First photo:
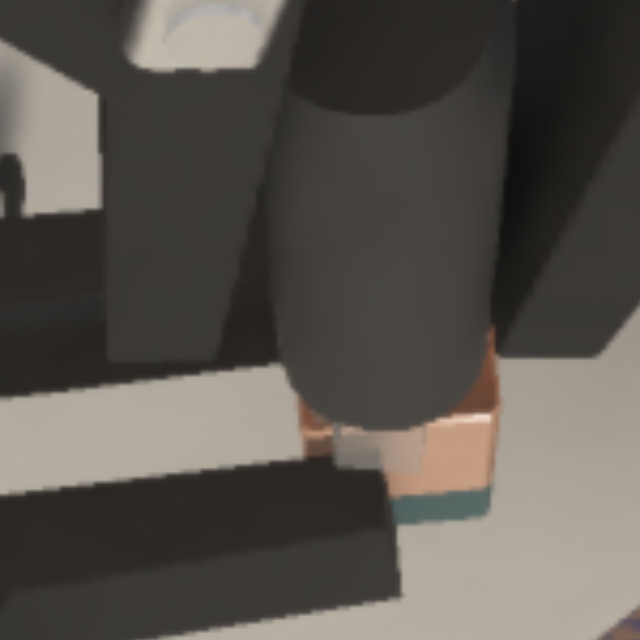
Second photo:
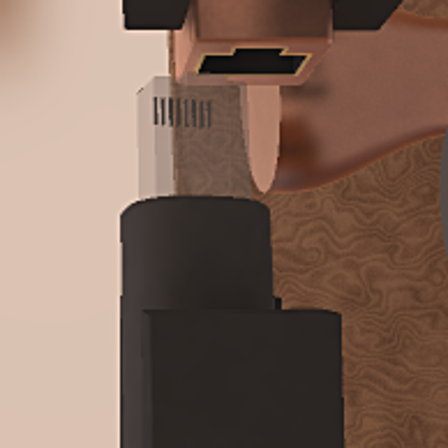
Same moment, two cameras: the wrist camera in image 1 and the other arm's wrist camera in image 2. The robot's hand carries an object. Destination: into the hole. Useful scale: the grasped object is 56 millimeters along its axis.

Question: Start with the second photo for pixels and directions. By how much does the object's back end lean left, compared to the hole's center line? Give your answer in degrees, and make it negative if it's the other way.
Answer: 0

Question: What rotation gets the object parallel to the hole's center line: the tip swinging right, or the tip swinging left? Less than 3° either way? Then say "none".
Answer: none

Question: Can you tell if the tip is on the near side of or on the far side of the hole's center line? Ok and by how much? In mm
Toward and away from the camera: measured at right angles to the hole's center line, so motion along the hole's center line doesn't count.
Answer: Near side, 2.2 mm

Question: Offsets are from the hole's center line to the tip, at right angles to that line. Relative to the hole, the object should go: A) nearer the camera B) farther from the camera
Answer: B
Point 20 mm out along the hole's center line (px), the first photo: [389, 214]
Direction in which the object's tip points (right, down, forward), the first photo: [0.15, 0.26, 0.95]
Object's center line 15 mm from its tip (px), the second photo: [194, 208]
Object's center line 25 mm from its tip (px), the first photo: [384, 259]

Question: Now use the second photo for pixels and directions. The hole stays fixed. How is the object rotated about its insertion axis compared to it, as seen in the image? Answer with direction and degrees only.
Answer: clockwise 12 degrees
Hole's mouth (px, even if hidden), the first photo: [391, 331]
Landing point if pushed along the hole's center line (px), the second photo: [190, 62]
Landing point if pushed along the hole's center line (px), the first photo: [388, 417]
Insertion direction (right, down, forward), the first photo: [0.15, 0.26, 0.95]
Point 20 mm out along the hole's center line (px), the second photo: [257, 225]
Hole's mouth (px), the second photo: [250, 65]
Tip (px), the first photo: [387, 402]
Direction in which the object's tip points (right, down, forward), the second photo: [0.00, -0.98, 0.22]
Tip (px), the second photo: [191, 86]
